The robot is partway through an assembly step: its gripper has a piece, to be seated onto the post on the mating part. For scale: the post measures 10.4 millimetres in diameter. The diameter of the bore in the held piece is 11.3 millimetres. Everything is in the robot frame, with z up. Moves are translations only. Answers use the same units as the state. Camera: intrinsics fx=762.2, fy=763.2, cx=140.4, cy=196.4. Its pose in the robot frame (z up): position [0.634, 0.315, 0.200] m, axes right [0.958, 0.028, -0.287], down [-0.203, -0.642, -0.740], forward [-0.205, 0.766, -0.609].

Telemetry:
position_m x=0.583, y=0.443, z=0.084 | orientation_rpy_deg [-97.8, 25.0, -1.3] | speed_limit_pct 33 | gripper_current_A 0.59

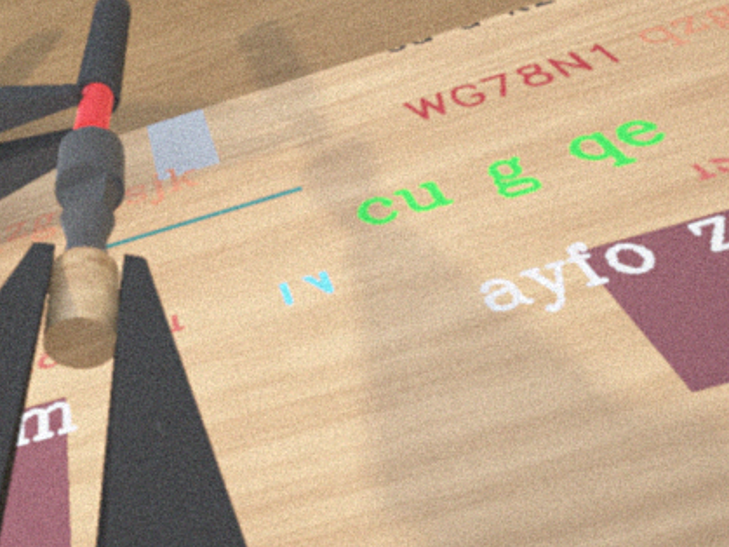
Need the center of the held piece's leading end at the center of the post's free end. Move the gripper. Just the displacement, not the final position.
x=-0.002, y=0.012, z=-0.002
